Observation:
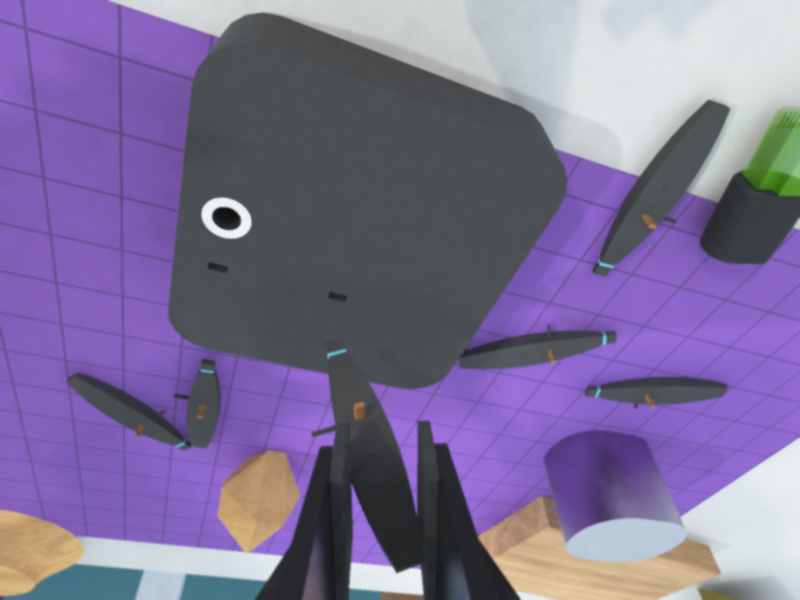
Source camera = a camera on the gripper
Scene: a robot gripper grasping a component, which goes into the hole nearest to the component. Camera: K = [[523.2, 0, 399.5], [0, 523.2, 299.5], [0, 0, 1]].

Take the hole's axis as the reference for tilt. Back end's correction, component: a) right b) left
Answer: b

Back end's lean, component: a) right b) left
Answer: a

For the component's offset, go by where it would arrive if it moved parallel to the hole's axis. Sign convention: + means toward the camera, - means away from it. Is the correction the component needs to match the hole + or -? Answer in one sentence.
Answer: The correction is +.

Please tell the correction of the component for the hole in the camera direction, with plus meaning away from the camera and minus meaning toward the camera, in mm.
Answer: -2.3 mm

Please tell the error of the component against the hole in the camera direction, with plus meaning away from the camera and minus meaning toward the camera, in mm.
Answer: +2.3 mm

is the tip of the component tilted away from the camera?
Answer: no

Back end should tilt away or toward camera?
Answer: toward

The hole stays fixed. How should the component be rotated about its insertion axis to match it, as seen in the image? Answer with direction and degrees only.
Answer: clockwise 20 degrees

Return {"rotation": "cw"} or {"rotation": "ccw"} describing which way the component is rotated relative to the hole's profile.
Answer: {"rotation": "ccw"}
